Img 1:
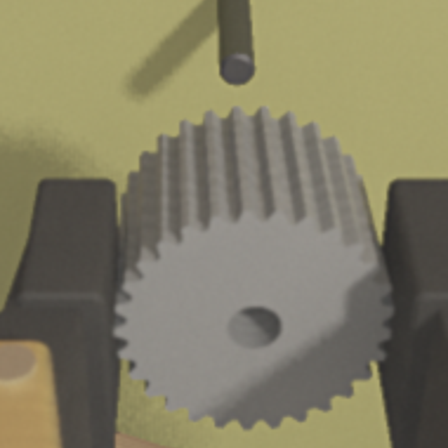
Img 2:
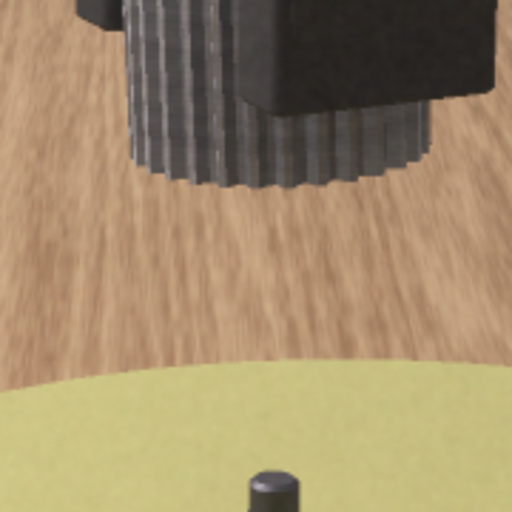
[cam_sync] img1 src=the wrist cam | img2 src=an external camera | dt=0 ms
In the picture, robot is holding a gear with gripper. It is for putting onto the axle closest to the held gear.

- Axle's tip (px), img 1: (237, 71)
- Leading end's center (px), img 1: (243, 214)
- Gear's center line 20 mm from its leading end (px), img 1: (254, 321)
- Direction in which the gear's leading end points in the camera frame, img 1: [-0.03, -0.57, 0.82]
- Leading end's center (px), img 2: (280, 148)
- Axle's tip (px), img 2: (274, 477)
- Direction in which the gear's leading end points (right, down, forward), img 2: [0.05, 0.96, 0.26]
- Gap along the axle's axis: 34 mm
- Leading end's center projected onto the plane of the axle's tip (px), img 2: (276, 478)
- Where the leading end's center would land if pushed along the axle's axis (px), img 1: (236, 72)
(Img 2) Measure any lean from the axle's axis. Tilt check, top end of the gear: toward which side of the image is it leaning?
Left
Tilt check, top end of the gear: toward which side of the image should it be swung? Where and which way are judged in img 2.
Right
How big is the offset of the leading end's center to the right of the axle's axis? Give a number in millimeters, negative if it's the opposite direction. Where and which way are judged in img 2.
0
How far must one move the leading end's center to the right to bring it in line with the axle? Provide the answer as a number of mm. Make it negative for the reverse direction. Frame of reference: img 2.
0
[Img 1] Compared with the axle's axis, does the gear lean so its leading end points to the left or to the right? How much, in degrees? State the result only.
Left, 2°
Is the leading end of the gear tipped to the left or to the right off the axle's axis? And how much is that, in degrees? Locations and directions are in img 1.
Left, 2°
